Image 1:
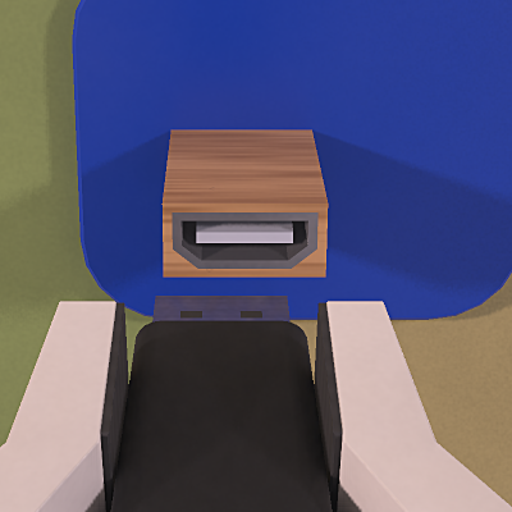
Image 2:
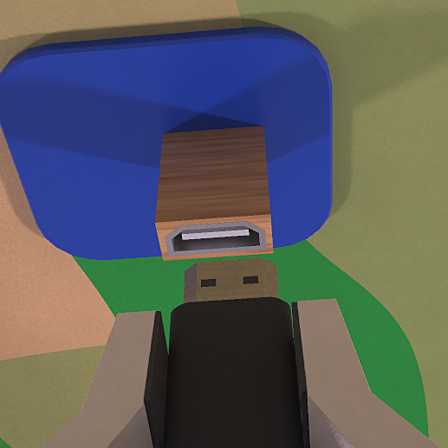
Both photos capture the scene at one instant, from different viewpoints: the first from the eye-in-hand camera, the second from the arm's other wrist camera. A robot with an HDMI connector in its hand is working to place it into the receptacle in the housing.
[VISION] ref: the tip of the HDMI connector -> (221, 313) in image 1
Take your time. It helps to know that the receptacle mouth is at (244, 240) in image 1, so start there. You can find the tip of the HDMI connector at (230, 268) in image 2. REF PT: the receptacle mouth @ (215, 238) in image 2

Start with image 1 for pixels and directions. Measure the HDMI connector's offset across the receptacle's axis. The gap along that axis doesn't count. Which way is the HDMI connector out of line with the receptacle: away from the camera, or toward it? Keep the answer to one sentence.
It is out of line away from the camera.

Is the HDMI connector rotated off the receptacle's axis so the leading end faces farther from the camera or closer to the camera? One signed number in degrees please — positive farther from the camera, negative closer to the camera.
1
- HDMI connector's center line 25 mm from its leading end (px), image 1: (221, 460)
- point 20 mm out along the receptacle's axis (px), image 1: (249, 335)
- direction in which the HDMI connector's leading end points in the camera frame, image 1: [0.00, -0.27, 0.96]
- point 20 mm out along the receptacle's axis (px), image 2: (215, 339)
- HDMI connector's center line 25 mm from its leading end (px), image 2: (233, 422)
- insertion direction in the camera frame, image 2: [-0.02, -0.63, 0.77]
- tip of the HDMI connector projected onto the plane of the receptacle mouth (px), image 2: (229, 221)
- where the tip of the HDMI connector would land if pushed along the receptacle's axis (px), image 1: (221, 268)

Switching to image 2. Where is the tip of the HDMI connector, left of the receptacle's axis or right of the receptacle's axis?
right
